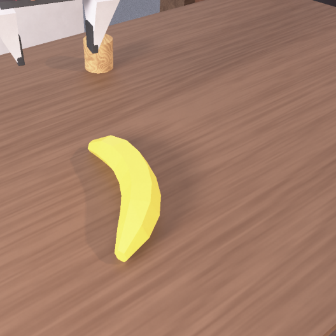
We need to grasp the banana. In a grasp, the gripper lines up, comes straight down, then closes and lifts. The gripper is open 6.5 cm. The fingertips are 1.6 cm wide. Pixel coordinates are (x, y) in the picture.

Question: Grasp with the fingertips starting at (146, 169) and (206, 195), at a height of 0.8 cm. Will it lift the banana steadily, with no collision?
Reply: No.
